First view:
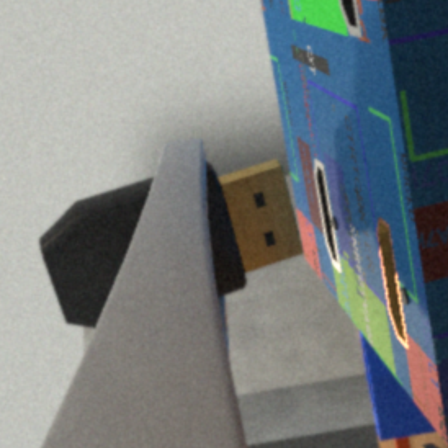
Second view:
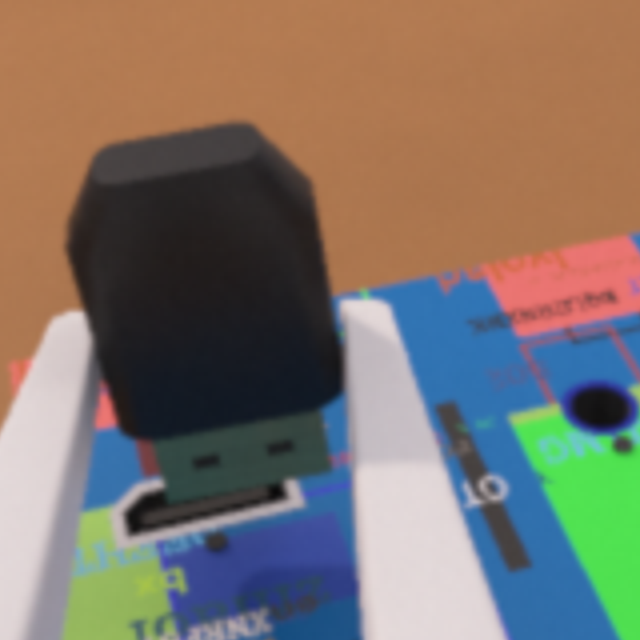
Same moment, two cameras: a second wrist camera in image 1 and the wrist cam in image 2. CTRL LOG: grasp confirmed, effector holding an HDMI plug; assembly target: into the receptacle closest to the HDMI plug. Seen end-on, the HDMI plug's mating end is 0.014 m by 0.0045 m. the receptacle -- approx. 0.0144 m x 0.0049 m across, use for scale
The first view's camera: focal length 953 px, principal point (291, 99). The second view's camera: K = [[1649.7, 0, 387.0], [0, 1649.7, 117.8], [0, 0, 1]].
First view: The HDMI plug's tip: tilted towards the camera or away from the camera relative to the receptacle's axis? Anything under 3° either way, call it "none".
none

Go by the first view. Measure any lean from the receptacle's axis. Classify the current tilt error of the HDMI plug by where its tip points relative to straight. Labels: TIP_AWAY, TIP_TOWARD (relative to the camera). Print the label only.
TIP_TOWARD

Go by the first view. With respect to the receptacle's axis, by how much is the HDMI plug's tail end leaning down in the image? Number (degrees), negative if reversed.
5

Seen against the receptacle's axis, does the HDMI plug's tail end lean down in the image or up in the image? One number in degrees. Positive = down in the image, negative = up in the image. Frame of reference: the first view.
5

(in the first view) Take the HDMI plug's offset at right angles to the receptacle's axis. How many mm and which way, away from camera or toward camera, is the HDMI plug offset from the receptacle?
4.3 mm toward the camera.

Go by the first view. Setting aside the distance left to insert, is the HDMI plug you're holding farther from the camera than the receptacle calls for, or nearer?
Nearer

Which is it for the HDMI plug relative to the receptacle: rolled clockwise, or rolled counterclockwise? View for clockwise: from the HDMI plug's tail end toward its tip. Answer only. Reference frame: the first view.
Clockwise
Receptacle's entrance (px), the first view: (326, 213)
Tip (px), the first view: (289, 203)
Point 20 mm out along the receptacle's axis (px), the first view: (192, 244)
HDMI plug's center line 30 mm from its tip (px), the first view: (81, 272)
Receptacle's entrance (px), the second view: (204, 499)
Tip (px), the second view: (249, 470)
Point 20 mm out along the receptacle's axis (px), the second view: (183, 326)
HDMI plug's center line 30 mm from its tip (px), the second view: (185, 193)
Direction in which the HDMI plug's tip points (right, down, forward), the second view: [0.11, 0.81, 0.58]
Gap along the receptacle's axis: 5.7 mm
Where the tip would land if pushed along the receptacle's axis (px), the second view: (254, 517)
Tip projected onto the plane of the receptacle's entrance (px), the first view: (328, 194)
